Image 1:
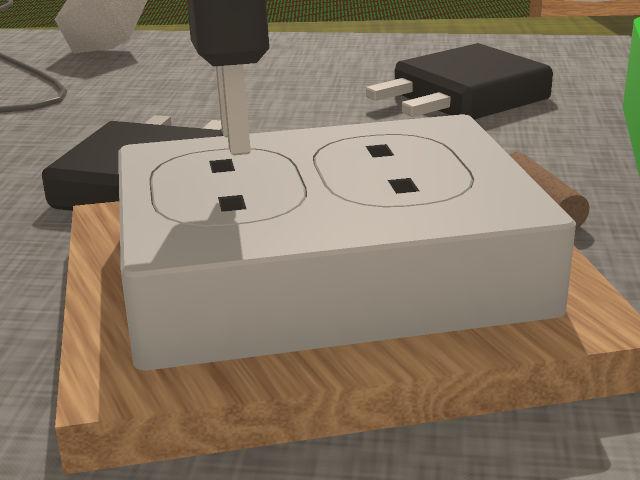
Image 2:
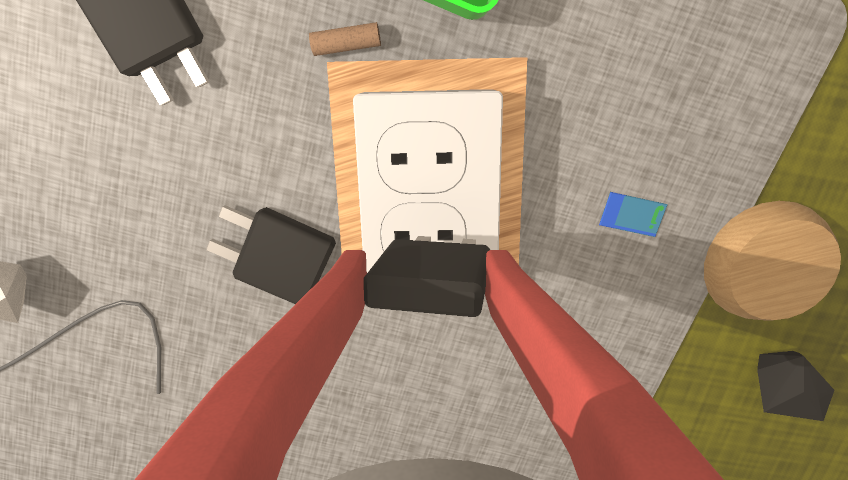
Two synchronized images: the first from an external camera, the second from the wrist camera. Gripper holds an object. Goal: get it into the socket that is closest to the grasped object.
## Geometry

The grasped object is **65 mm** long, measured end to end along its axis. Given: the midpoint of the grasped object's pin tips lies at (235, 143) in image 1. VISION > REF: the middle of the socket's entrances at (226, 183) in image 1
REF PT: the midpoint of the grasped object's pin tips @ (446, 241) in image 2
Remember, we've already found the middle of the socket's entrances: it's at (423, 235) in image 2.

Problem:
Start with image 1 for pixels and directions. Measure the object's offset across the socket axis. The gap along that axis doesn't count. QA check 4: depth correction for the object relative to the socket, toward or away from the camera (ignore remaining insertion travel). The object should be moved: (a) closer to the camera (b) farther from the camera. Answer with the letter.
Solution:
b

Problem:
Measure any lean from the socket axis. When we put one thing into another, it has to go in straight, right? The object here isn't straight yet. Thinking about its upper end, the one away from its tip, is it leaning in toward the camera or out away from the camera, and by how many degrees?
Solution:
Out away from the camera, 11 degrees.

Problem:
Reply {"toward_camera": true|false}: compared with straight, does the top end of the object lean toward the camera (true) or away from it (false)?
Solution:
{"toward_camera": false}

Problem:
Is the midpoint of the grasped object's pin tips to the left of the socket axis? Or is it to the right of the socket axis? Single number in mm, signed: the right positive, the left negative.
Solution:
+3

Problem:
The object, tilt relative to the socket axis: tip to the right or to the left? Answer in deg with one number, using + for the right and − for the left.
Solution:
+1
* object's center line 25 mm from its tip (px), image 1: (225, 25)
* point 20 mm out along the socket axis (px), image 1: (220, 101)
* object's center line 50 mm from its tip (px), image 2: (427, 282)
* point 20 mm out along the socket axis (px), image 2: (423, 248)
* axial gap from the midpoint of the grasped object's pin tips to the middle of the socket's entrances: 14 mm
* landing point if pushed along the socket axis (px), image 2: (445, 232)
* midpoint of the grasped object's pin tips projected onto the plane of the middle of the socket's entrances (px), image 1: (239, 203)

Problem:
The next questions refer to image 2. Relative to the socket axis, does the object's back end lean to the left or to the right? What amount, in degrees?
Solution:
left, 11°

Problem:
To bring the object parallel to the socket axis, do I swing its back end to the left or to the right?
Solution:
right
